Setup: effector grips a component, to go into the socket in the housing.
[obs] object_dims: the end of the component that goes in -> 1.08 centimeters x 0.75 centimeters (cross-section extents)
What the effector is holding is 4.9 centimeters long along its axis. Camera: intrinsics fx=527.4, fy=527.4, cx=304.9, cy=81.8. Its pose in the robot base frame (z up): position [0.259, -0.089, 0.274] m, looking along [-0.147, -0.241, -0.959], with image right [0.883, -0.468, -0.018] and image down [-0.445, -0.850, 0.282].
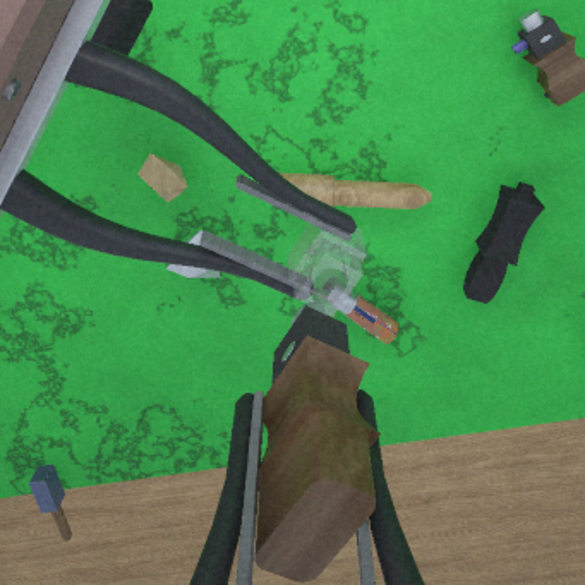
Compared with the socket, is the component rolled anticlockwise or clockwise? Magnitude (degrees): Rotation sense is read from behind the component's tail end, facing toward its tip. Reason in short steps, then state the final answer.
Across its tip, its midline runs from (297, 312) to (321, 323)
Matched to the socket, that would run from (297, 311) to (321, 323)
So it's rolled about 2° anticlockwise
=> 2 degrees anticlockwise
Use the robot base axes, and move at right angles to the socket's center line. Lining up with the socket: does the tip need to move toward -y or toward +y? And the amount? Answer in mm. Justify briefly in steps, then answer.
Move to the right ≈ 5.5 mm, along [0.91, -0.42, -0.03]
Move away from the viewer ≈ -1.1 mm, along [-0.42, -0.91, 0.03]
y: 5.5 × -0.42 + -1.1 × -0.91 = -1.3 mm
=> 1.3 mm -y
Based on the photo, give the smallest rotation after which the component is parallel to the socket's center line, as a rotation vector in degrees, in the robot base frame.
[-3, 2, 0]
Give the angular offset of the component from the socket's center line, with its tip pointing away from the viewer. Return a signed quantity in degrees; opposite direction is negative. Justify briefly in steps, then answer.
If it were straight, the component would be seen about 38° from end-on
It's seen about 42° from end-on
Its tail end leans 42 - 38 = 4° away from the viewer, so its tip points toward the viewer
=> -4
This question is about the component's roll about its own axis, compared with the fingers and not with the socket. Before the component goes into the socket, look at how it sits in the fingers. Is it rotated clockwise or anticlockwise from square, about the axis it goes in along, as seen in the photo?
It's rotated clockwise from square.
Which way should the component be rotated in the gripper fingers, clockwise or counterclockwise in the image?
Counterclockwise
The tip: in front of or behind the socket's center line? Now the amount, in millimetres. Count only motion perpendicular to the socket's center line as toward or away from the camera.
1.1 mm behind
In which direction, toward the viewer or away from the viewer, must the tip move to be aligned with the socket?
Toward
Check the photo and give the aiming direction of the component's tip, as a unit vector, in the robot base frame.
[-0.01, 0.04, -1.00]
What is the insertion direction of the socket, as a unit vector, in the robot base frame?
[-0.04, -0.02, -1.00]
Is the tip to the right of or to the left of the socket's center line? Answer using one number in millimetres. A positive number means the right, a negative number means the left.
-5.5
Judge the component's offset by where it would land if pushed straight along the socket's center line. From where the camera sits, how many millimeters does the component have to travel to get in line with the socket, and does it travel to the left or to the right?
5.5 mm, to the right
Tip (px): (309, 317)
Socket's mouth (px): (328, 286)
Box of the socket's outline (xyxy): [309, 268, 347, 304]
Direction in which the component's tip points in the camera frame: [-0.01, -0.31, 0.95]
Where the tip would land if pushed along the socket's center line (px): (308, 291)
